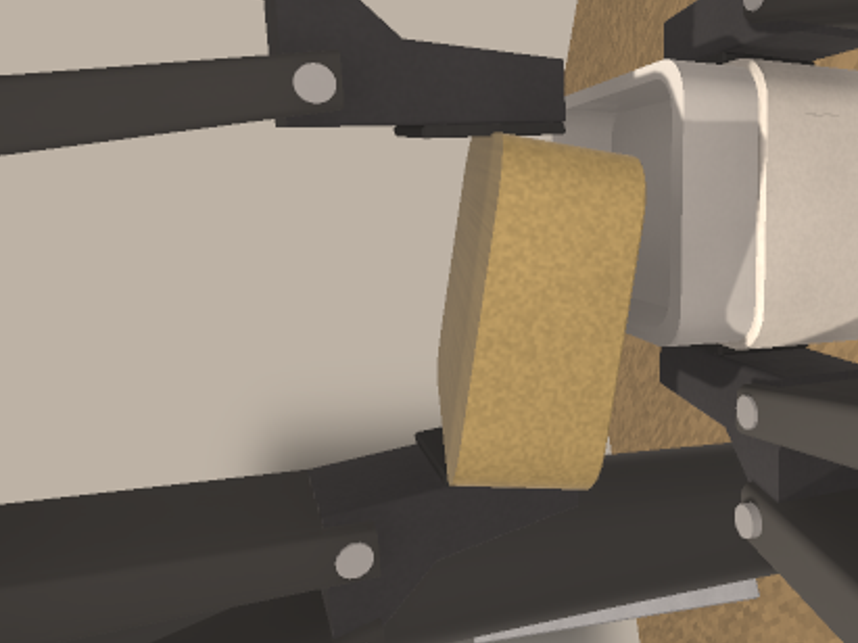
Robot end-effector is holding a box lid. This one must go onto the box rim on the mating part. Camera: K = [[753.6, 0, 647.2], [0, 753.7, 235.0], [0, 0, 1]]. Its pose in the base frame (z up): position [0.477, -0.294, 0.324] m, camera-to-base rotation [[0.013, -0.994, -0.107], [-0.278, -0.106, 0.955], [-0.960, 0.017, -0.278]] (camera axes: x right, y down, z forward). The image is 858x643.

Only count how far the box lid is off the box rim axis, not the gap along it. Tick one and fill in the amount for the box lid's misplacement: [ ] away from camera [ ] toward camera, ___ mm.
Toward camera, 3.4 mm
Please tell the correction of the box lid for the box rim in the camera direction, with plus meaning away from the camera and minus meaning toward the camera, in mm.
+3.4 mm
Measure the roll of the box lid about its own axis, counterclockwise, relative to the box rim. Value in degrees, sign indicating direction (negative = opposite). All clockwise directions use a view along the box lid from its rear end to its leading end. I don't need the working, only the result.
-5.0
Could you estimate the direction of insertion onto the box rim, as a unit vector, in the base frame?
[-0.03, 0.16, -0.99]
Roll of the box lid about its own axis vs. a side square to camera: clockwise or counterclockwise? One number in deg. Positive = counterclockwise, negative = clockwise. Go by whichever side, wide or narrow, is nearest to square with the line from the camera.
-9.6
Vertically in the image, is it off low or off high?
Low
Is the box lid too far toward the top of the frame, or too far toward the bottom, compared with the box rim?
Too far toward the bottom
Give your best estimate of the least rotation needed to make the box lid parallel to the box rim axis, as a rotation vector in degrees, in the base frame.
[8, -7, -1]
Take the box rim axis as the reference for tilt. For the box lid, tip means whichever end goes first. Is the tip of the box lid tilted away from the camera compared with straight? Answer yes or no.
no
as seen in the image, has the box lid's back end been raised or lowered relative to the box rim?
it's been raised.
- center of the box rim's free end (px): (604, 203)
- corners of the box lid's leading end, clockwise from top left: (561, 150), (655, 157), (596, 512), (527, 372)
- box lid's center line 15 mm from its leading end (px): (478, 280)
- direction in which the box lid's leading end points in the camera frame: [0.94, 0.13, 0.31]
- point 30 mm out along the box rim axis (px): (416, 201)
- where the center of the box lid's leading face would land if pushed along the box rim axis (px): (613, 290)
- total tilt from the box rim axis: 10.9°
